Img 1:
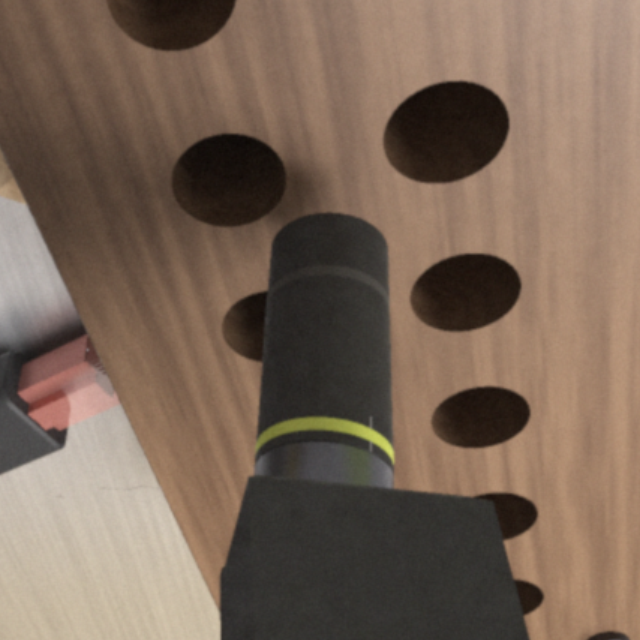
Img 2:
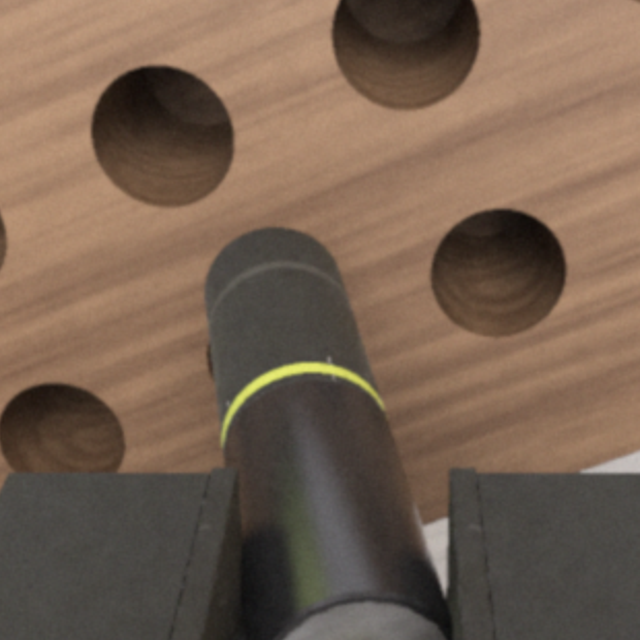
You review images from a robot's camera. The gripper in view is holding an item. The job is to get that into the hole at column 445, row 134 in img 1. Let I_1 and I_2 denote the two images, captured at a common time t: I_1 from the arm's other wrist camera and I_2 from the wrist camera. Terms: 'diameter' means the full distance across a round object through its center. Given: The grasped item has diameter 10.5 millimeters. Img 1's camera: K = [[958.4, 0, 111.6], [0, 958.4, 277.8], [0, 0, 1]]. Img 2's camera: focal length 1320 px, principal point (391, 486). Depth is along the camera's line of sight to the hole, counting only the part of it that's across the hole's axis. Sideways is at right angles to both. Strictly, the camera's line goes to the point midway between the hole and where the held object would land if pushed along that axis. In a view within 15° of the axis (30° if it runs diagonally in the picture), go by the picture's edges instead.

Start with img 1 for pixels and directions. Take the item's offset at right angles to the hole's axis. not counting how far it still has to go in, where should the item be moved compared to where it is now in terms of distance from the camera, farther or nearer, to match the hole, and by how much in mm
nearer, 4 mm
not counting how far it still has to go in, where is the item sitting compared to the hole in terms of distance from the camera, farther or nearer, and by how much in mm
farther, 4 mm
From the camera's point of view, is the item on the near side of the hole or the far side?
The far side.
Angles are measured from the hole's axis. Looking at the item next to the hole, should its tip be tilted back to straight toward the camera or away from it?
Its tip should be tilted back away from the camera.
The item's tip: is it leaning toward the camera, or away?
toward
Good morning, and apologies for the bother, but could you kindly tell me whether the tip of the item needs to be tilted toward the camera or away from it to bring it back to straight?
Away
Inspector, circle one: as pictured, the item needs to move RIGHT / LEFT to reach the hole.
Right
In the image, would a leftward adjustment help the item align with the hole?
No
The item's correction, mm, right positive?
12 mm
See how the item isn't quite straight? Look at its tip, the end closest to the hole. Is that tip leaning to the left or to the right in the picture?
Right
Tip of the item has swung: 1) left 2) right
2
